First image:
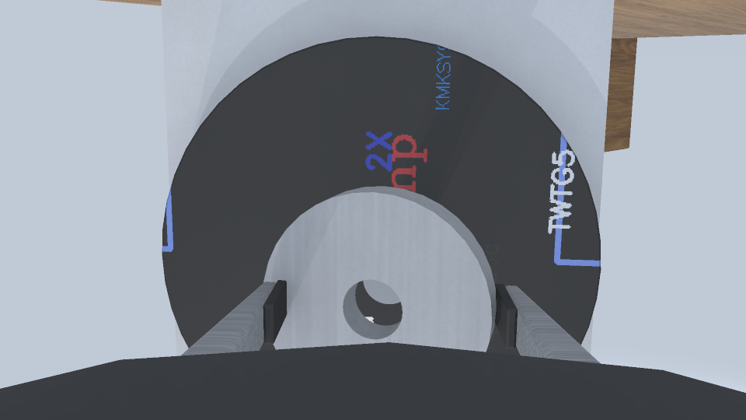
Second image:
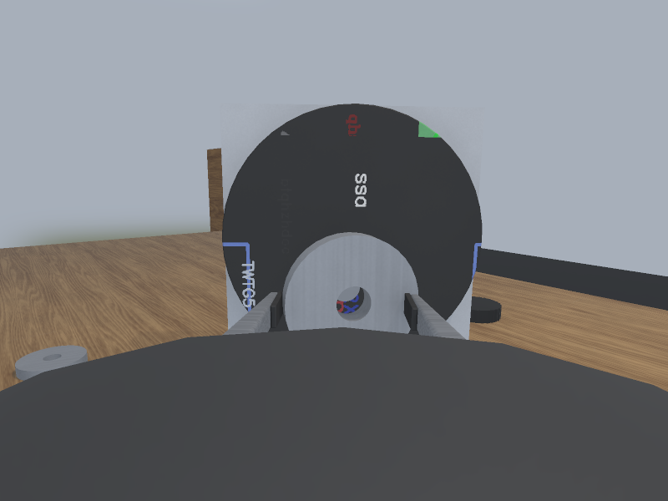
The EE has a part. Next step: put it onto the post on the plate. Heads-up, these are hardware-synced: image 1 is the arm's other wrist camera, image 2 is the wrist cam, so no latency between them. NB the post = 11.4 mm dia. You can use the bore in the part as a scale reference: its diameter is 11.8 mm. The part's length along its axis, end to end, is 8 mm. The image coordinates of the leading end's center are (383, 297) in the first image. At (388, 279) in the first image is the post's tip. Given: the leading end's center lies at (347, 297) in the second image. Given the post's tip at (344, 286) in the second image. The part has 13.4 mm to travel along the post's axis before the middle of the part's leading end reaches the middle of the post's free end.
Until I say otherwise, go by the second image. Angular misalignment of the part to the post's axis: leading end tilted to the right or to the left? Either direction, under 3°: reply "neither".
Left
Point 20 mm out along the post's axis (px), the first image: (380, 307)
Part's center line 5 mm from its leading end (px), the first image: (376, 304)
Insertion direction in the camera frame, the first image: [0.10, -0.18, 0.98]
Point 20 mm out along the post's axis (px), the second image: (349, 302)
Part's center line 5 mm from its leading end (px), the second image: (351, 301)
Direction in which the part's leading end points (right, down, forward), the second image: [-0.22, -0.17, 0.96]
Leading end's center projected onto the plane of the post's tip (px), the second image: (344, 286)
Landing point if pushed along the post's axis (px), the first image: (388, 279)
